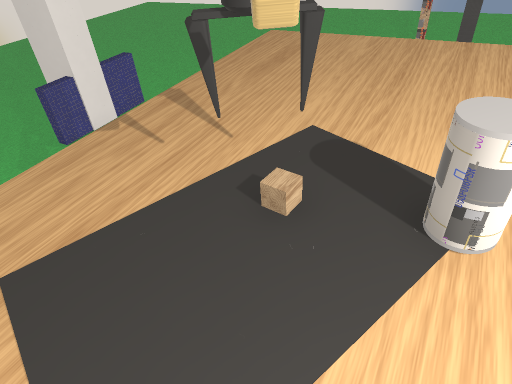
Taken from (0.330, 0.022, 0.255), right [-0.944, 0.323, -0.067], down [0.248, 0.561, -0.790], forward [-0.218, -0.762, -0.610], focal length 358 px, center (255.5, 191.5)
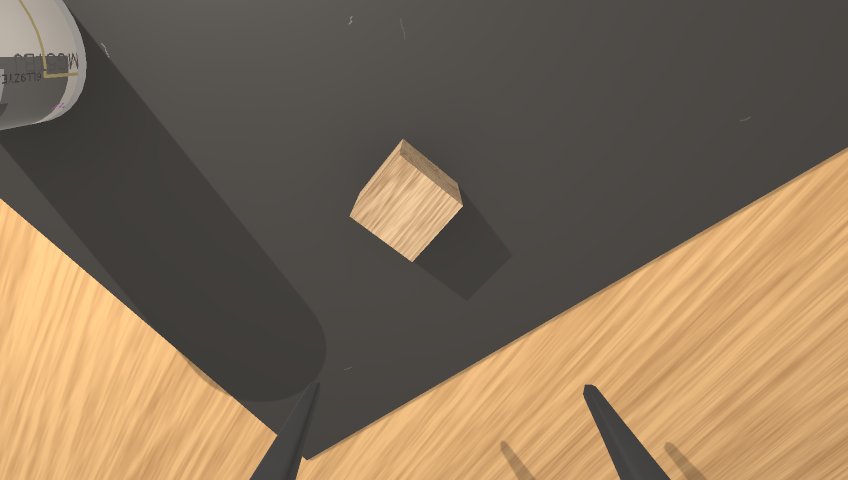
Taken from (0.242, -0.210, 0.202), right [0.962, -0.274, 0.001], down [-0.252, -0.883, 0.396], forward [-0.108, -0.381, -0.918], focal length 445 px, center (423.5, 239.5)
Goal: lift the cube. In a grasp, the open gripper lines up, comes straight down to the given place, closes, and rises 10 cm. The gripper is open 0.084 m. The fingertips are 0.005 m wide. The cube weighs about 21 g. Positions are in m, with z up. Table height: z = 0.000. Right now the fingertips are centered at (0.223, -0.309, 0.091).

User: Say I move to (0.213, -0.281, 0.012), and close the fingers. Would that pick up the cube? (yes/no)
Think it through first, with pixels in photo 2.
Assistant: Open fingertips: (314, 226) and (496, 228)
Their height above the table: 0.012 m
Way in: clear.
The fingers overlap it by 0.021 m from their tips.
They meet a corner or a slope.
That's too steep for friction to hold.
Answer: no

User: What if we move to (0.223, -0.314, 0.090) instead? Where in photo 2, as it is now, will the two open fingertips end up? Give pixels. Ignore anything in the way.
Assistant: (326, 397) and (584, 398)

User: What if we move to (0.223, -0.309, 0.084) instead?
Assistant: (324, 373) and (577, 375)

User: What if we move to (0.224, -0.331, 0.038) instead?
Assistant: (365, 342) and (553, 343)

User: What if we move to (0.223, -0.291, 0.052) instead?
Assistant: (324, 280) and (543, 282)
